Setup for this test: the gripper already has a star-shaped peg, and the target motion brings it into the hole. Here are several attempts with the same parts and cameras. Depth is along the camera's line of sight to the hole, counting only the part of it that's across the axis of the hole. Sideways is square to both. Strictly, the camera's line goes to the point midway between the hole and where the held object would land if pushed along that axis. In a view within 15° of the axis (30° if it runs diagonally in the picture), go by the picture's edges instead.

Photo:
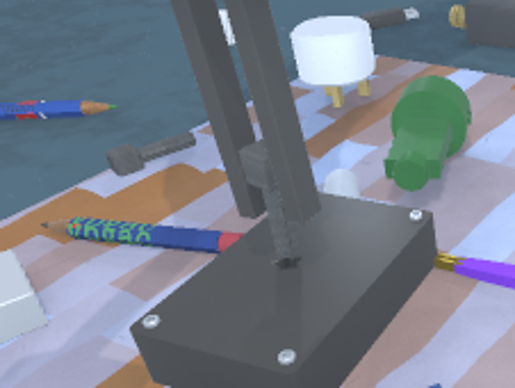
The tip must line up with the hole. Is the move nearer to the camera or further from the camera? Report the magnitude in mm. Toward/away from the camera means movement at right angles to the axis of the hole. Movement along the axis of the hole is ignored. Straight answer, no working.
Nearer, 2 mm
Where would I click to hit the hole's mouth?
(287, 262)

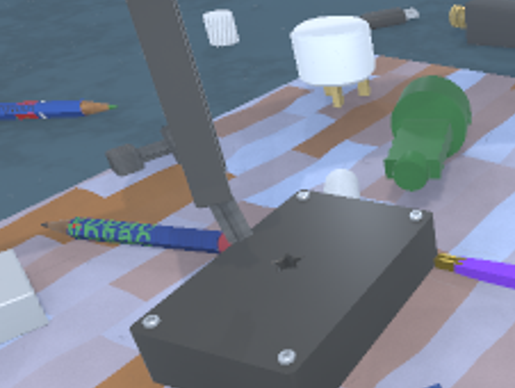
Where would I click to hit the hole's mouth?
(287, 262)

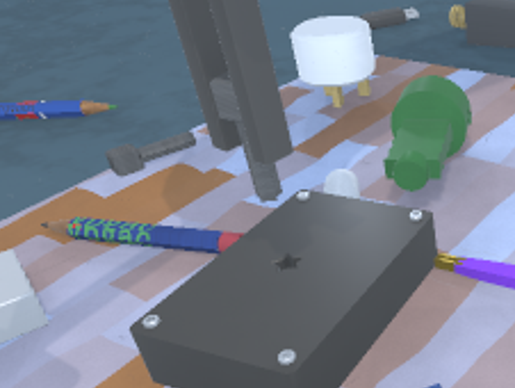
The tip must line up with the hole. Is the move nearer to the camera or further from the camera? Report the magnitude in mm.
0 mm
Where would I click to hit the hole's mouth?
(287, 262)

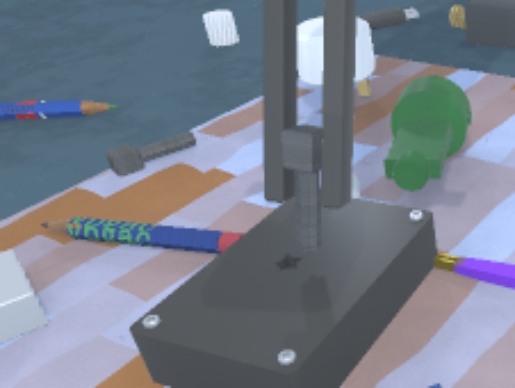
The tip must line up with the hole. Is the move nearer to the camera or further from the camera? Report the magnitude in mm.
Further, 4 mm
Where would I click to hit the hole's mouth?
(287, 262)

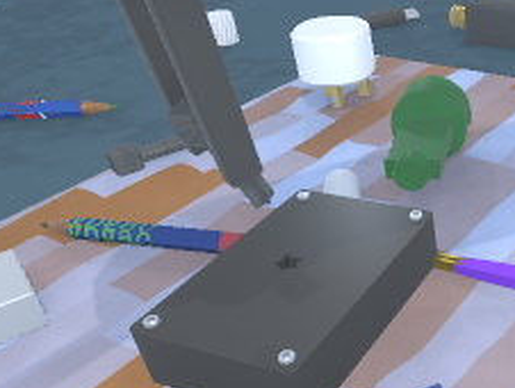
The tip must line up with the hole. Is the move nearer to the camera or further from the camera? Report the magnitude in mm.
Nearer, 4 mm
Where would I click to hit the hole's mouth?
(287, 262)

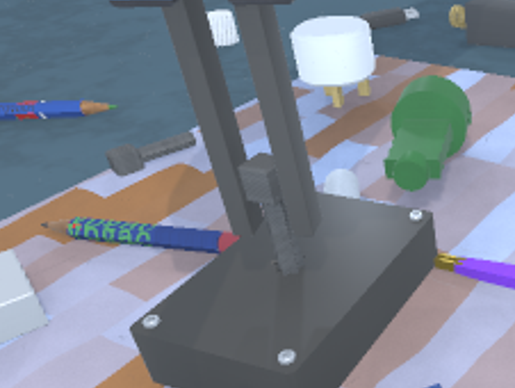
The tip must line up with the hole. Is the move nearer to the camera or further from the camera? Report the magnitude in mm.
Further, 5 mm
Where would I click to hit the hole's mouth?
(287, 262)

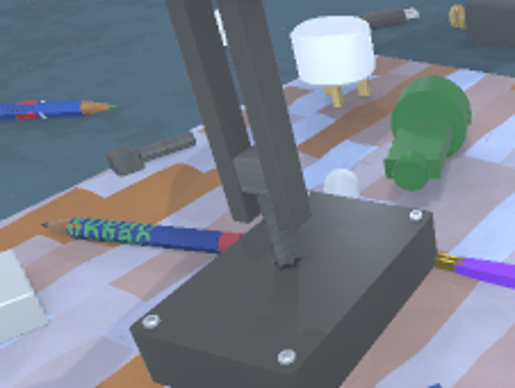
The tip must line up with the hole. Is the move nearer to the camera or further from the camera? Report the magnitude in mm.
0 mm
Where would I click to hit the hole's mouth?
(287, 262)
